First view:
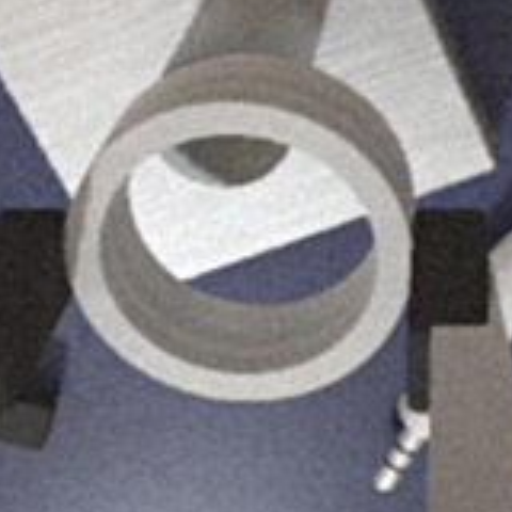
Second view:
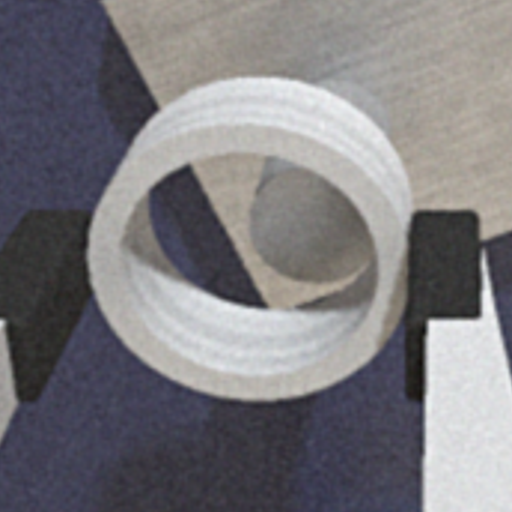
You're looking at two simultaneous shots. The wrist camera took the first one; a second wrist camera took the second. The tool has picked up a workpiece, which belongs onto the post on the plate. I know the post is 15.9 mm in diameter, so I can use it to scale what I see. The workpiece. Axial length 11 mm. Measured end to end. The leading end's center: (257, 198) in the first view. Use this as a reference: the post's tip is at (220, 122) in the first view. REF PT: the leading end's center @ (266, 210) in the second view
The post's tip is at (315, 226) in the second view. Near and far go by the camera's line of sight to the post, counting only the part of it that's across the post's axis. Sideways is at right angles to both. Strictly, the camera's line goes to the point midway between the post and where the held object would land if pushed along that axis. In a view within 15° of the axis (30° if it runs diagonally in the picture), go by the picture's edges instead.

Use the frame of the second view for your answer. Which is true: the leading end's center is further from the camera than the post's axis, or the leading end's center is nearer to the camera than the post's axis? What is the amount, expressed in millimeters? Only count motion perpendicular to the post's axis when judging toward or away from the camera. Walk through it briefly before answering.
The second view: leading end at (266, 210), post at (315, 226)
The first view: leading end at (257, 198), post at (220, 122)
Let g be the gap along the axis, d the offset away from the second view's camera, and s the offset to the right in the second view
s ≈ -5.8 mm
In the second view it looks -0.7 mm out along the axis: 0.54 g + 0.84 d + 0.03 s = -0.7
In the first view it looks 5.8 mm out along the axis: 0.49 g - 0.86 d + 0.13 s = 5.8
Solving: g = 5.8 mm, d = -4.3 mm
Answer: nearer, 4.3 mm
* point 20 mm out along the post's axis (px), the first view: (178, 224)
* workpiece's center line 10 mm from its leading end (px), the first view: (240, 252)
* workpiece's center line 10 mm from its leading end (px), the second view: (251, 262)
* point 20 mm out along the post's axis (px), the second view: (292, 335)
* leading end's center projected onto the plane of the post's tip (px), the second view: (274, 184)
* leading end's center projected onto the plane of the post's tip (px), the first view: (265, 170)
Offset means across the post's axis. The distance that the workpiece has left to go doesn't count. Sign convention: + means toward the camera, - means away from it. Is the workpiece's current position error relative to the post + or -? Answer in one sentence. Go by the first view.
The error is -.
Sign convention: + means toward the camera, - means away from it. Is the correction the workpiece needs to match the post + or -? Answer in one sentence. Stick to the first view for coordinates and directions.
The correction is +.
